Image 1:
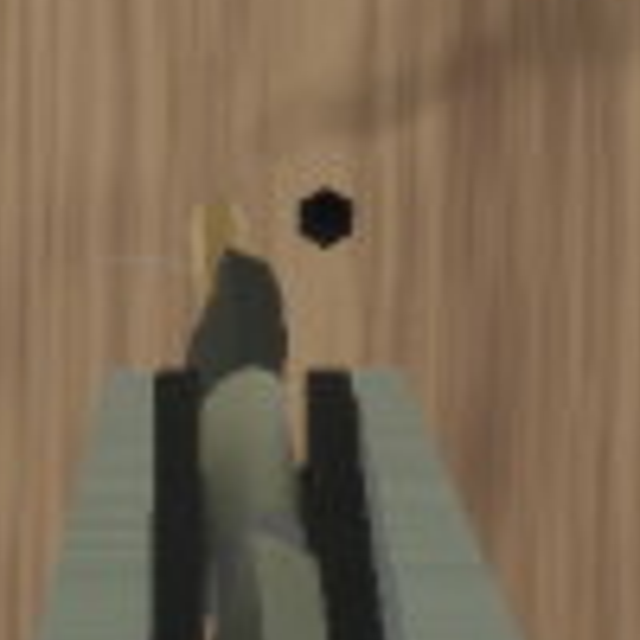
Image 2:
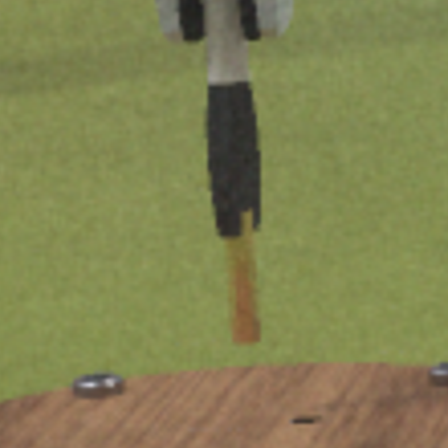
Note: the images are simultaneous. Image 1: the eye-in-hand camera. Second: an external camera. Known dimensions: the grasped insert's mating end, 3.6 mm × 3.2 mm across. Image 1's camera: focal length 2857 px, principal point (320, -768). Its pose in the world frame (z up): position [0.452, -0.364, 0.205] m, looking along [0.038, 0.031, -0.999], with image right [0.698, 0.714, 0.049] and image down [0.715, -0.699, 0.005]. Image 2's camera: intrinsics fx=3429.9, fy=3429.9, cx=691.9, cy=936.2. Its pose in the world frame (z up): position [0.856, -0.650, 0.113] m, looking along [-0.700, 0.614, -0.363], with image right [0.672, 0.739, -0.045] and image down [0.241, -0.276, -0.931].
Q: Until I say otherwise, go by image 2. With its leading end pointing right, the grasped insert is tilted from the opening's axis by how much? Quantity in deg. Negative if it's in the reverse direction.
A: -1

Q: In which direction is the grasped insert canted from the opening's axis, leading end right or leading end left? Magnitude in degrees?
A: 1 degree left

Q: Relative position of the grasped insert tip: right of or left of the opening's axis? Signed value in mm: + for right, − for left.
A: -6.5

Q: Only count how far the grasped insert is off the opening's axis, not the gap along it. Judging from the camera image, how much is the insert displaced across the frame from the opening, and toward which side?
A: 6.5 mm toward the left

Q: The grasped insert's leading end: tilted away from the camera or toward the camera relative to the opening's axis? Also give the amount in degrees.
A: 1 degree toward

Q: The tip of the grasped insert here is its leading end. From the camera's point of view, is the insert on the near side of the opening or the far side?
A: The far side.

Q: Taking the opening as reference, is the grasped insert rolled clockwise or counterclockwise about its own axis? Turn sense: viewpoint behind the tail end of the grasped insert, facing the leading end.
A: Clockwise

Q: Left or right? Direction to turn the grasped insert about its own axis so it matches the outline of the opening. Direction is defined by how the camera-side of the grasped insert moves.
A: Right
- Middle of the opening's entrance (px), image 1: (325, 217)
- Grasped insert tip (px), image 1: (218, 221)
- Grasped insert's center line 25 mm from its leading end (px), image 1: (235, 379)
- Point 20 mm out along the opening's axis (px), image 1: (343, 337)
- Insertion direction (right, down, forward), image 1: [-0.05, -0.01, 1.00]
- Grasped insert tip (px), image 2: (246, 341)
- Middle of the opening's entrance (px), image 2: (305, 420)
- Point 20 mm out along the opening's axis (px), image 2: (291, 261)
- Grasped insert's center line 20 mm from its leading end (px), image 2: (235, 180)
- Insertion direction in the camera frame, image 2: [0.04, 0.93, 0.36]
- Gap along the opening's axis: 9.5 mm
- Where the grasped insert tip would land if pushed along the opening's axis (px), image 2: (253, 416)
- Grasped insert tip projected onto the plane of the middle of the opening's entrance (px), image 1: (216, 169)
